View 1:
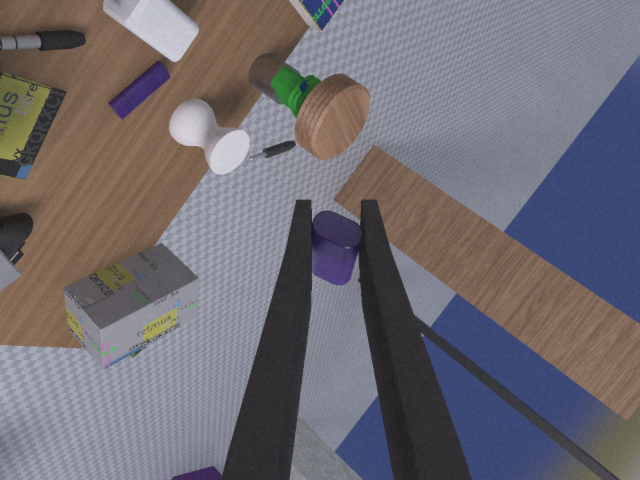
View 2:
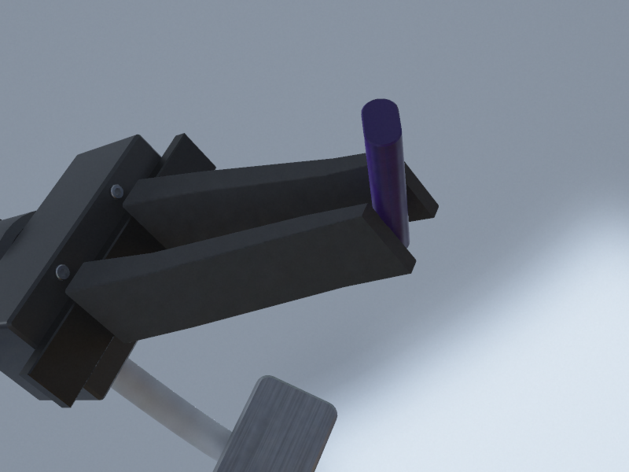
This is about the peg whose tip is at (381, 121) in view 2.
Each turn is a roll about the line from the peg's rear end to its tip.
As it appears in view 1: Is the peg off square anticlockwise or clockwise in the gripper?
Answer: Clockwise

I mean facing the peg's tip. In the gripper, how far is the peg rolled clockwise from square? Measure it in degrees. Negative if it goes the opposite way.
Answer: -26

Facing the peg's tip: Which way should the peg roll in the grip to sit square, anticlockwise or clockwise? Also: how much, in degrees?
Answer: 26 degrees clockwise

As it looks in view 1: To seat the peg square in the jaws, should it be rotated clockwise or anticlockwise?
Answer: Anticlockwise
